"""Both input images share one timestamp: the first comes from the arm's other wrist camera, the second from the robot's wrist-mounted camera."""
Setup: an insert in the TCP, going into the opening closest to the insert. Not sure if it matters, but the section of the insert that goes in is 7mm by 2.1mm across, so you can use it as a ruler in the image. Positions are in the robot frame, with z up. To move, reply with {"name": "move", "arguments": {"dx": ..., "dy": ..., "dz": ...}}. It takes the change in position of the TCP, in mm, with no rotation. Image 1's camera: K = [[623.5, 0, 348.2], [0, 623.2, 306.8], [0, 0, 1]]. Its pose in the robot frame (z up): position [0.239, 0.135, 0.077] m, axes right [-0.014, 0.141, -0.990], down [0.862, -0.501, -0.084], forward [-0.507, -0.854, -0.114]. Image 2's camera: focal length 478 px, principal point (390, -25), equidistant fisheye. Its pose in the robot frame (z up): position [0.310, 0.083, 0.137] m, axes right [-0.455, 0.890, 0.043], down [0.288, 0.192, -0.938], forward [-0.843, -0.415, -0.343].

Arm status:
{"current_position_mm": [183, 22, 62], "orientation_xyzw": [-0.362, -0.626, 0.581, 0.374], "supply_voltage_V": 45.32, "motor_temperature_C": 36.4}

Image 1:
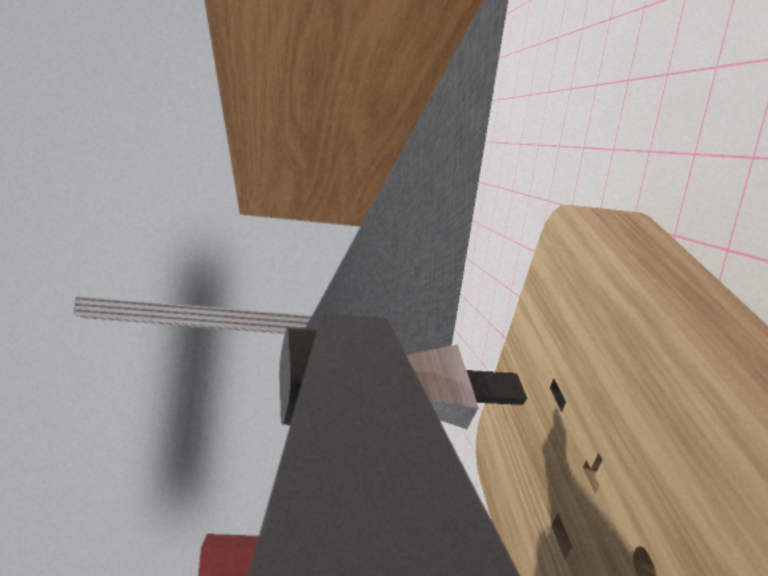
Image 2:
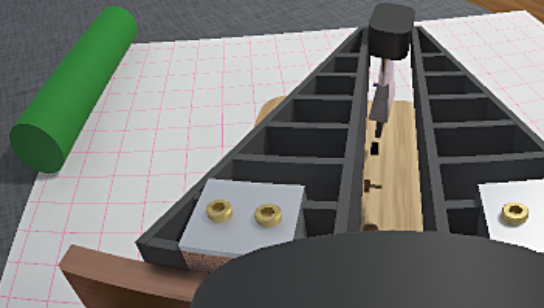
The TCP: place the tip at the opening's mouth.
{"name": "move", "arguments": {"dx": 0, "dy": -2, "dz": -9}}
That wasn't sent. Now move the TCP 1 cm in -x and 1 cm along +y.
{"name": "move", "arguments": {"dx": -10, "dy": 10, "dz": 0}}
